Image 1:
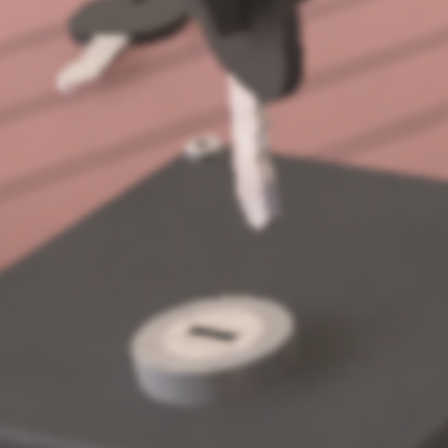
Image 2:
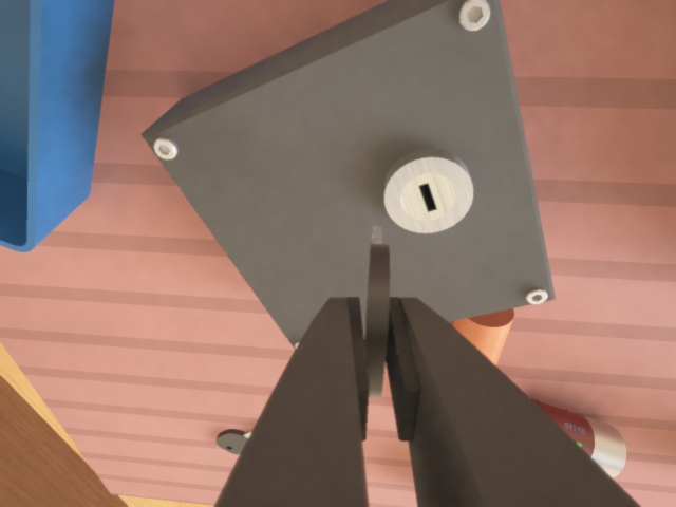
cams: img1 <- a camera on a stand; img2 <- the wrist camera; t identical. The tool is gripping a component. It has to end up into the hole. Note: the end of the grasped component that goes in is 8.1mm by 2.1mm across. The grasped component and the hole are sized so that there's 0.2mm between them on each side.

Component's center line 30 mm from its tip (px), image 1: [248, 42]
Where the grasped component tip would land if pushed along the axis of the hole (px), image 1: [274, 294]
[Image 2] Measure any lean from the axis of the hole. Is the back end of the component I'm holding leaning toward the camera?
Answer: Yes.
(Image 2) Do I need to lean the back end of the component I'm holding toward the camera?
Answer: No.
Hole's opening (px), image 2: [428, 197]
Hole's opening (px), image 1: [212, 334]
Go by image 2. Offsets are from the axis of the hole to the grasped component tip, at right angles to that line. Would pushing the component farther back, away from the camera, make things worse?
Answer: Yes
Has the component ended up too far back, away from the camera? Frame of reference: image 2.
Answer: Yes
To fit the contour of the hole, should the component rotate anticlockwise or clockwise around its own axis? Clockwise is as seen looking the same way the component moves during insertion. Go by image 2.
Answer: Anticlockwise
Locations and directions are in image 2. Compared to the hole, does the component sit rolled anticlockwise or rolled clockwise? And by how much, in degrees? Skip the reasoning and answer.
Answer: Clockwise, 24°
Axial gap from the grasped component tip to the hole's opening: 0.0115 m
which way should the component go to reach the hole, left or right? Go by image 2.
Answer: right
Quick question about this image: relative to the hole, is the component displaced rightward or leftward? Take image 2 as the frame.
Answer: It's displaced leftward.
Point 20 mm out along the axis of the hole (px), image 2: [435, 244]
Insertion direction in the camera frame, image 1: [0.05, 0.86, 0.51]
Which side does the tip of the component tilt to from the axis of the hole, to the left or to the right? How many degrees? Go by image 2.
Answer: Left, 1°
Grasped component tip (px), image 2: [376, 235]
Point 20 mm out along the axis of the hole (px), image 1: [187, 206]
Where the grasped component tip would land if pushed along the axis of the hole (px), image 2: [377, 209]
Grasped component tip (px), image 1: [261, 222]
